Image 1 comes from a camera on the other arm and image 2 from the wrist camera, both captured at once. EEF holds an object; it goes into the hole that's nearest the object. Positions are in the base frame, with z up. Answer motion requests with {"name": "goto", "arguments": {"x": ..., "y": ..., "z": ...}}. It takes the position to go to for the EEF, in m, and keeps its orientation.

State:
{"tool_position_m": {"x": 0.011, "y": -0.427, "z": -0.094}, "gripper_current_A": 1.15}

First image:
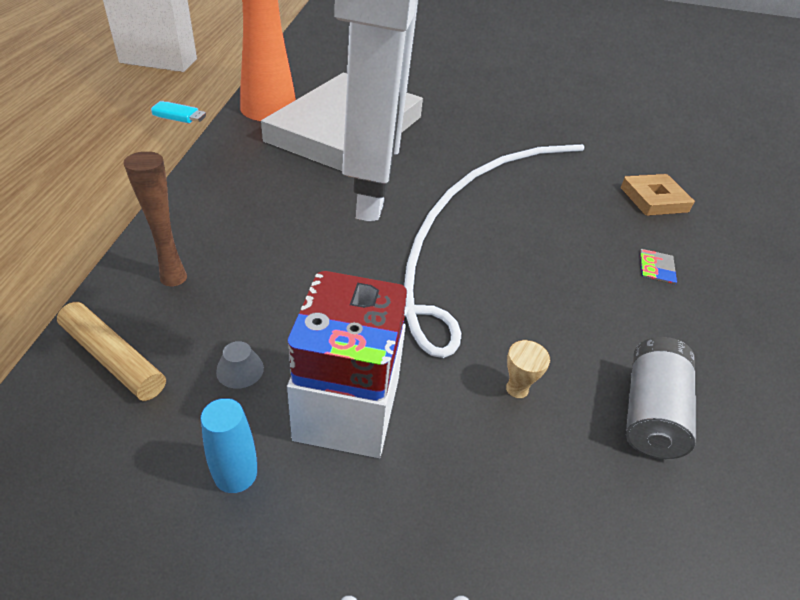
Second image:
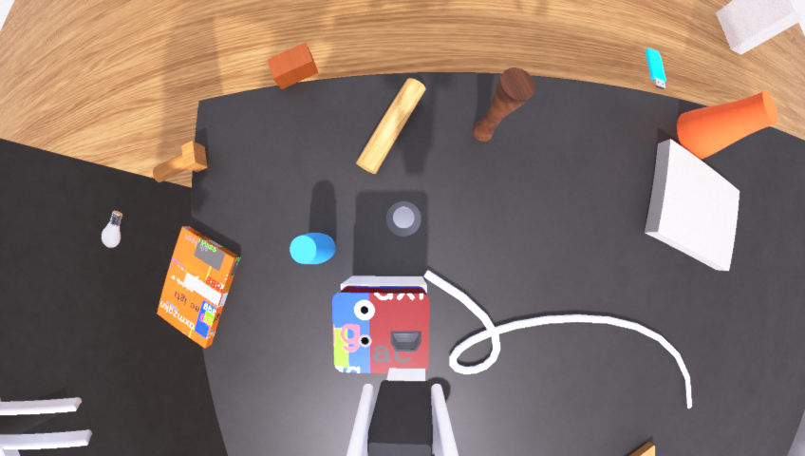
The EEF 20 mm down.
{"name": "goto", "arguments": {"x": 0.011, "y": -0.427, "z": -0.114}}
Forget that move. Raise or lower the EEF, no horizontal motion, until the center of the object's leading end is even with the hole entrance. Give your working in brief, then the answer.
Now at {"x": 0.011, "y": -0.427, "z": -0.094}
Move by {"x": 0.000, "y": 0.000, "z": -0.048}
x: 0.011 + 0.000 = 0.011
y: -0.427 + 0.000 = -0.427
z: -0.094 - 0.048 = -0.142
Answer: {"name": "goto", "arguments": {"x": 0.011, "y": -0.427, "z": -0.142}}
